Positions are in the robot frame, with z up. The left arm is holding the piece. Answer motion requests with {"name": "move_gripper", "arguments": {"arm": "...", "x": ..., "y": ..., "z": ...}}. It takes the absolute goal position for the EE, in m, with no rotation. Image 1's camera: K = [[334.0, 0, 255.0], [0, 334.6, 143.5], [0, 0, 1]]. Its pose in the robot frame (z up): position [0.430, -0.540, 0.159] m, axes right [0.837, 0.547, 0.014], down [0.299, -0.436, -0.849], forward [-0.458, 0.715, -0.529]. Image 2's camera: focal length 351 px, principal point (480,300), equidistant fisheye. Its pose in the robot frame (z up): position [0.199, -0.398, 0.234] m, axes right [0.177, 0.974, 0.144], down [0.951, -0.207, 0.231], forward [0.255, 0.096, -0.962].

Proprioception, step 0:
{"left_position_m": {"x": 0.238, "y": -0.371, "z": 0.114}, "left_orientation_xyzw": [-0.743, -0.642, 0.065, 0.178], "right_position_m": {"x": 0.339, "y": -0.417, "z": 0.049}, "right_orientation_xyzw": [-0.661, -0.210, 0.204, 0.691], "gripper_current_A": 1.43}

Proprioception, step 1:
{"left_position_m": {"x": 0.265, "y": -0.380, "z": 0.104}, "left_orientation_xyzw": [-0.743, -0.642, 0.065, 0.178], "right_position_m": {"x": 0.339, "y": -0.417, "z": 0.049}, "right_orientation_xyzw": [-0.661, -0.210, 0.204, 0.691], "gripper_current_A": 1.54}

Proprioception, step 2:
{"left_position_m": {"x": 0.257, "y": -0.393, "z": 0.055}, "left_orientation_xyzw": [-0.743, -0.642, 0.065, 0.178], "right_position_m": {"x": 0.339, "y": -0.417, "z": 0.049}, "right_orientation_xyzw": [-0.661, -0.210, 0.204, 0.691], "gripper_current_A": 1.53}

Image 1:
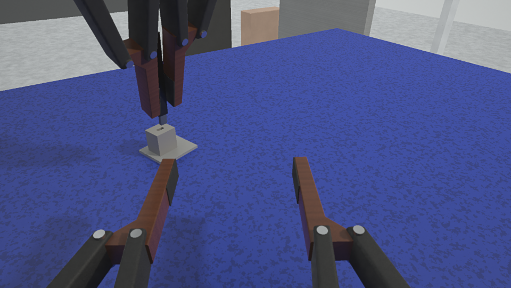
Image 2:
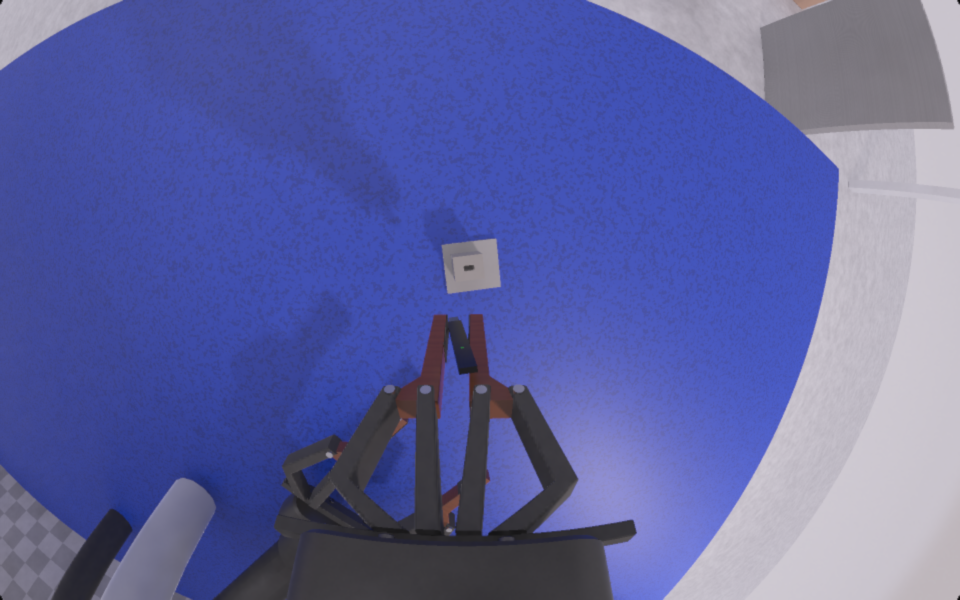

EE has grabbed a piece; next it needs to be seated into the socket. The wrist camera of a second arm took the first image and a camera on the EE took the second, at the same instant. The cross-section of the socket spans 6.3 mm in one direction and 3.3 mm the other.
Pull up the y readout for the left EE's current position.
-0.393
